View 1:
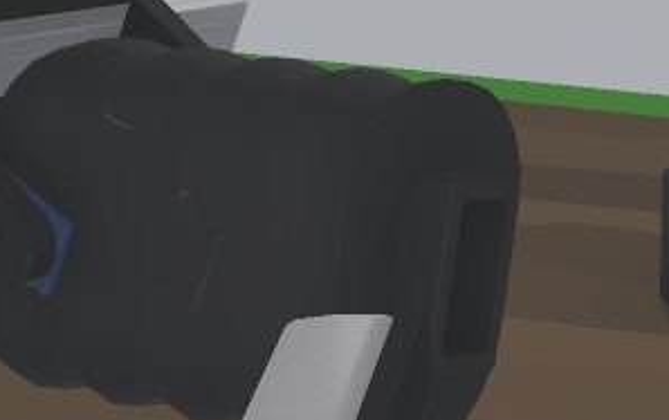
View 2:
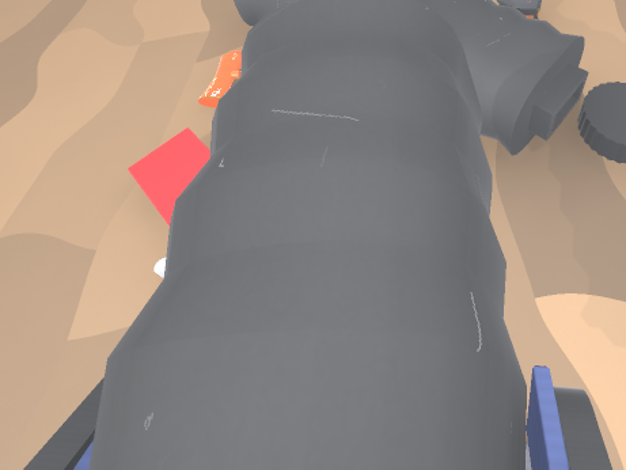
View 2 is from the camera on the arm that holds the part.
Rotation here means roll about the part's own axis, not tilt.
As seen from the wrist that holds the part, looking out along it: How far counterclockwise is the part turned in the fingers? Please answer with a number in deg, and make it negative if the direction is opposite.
13

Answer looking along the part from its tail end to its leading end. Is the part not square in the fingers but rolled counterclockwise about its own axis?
Yes

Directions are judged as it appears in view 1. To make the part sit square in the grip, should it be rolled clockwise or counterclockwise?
Counterclockwise

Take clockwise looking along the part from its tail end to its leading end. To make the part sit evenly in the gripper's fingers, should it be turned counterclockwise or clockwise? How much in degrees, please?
Clockwise, 13°
